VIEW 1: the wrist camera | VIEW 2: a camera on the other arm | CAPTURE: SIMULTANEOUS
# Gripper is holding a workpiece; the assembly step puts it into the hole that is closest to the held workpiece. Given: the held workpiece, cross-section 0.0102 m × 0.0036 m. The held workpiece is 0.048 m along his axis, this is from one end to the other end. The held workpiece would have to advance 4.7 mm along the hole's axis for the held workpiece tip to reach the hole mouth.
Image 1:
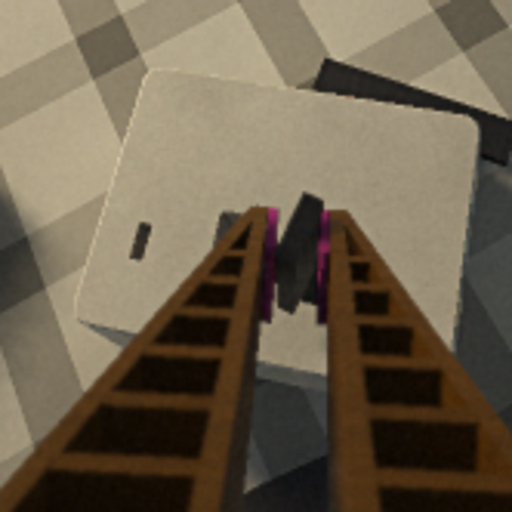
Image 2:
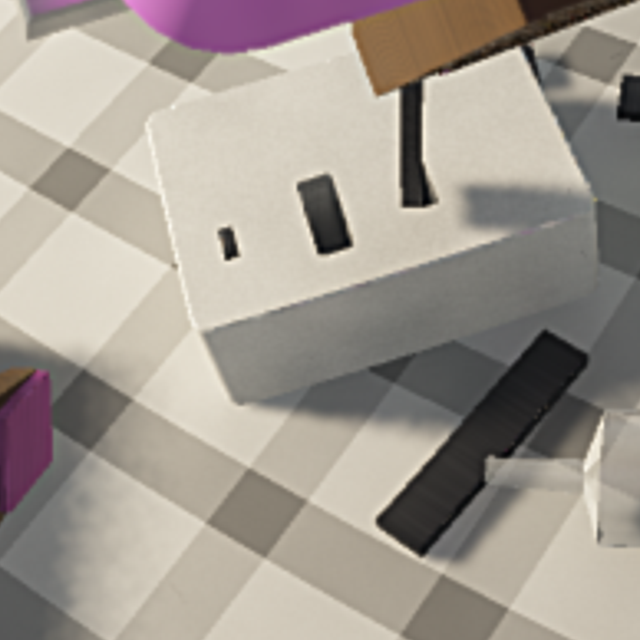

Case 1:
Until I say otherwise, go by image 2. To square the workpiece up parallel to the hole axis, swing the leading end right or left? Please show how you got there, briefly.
Leading end at (410, 185)
20 mm back along its center line: (410, 108)
If it were straight, that would be at (394, 111)
The difference has a component of 16.7 px right
At about 6.0 px/mm, that's 16.7 / 6.0 = 2.8 mm
Its top leans asin(2.8 / 20) = 8° that way, so its leading end points left
Answer: Right
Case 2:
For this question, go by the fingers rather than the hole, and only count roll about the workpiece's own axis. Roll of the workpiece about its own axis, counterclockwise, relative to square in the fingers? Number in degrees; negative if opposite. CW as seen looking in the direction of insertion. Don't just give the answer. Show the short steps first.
Across its leading end, its midline runs from (399, 185) to (420, 185)
Square in the fingers, that would run from (400, 188) to (419, 182)
So it's rolled about 23° clockwise
Answer: -23
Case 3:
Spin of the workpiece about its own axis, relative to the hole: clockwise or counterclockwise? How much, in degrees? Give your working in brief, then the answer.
Across its leading end, its midline runs from (399, 185) to (420, 185)
Matched to the hole, that would run from (400, 187) to (419, 183)
So it's rolled about 14° clockwise
Answer: 14° clockwise
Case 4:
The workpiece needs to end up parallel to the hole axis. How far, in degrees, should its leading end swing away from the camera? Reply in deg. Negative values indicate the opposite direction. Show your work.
Leading end at (410, 185)
20 mm back along its center line: (410, 108)
If it were straight, that would be at (394, 111)
The difference has a component of 1.1 px farther from the camera
At about 4.46 px/mm, that's 1.1 / 4.46 = 0.2 mm
Its top leans asin(0.2 / 20) = 1° that way, so its leading end points closer to the camera
Answer: +1
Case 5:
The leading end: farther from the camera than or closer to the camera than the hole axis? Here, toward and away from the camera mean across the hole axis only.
Closer
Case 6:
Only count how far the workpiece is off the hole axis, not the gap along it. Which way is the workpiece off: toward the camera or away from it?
Toward the camera, 3.6 mm.
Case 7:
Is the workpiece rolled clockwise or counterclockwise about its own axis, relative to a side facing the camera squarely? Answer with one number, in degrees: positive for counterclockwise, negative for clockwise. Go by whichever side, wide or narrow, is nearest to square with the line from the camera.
+3
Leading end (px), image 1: (296, 285)
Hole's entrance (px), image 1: (315, 275)
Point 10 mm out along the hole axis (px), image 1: (309, 263)
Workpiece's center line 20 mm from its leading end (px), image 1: (297, 264)
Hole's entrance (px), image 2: (420, 184)
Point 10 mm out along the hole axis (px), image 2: (413, 149)
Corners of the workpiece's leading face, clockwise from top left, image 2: (398, 164), (418, 163), (421, 207), (400, 208)
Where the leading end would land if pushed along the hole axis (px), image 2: (413, 201)
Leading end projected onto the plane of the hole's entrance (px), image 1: (299, 290)
